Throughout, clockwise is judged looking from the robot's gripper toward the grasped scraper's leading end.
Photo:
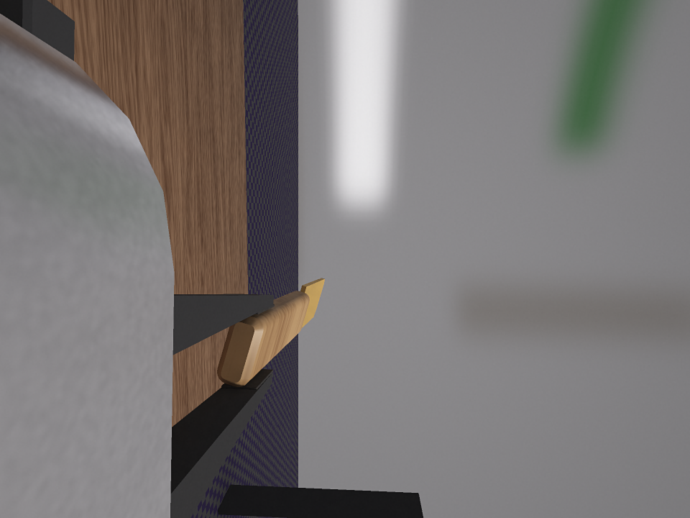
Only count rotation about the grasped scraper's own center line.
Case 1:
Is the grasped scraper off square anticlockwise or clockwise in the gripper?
Clockwise
